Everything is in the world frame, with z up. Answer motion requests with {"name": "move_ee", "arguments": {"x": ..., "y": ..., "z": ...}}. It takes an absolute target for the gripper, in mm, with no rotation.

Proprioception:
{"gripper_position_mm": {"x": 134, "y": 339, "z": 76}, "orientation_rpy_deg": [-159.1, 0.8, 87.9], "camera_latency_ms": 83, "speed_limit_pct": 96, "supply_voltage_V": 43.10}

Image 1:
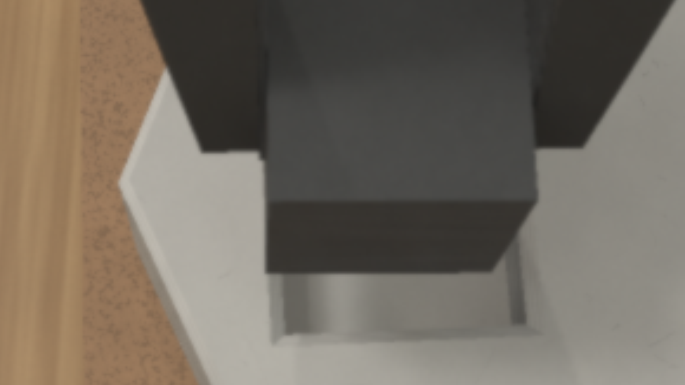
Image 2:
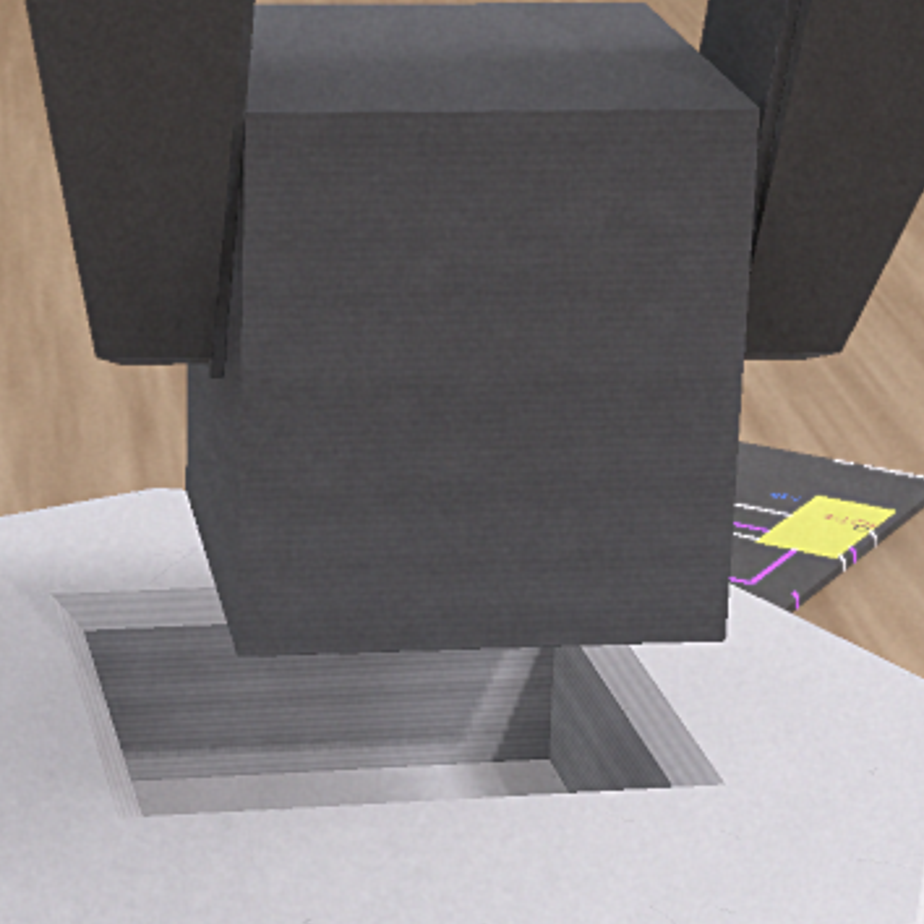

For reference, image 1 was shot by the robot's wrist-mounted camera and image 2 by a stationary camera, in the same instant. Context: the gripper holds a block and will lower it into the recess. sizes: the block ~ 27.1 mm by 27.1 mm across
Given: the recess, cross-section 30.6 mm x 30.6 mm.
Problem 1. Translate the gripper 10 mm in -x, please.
{"name": "move_ee", "arguments": {"x": 124, "y": 339, "z": 76}}
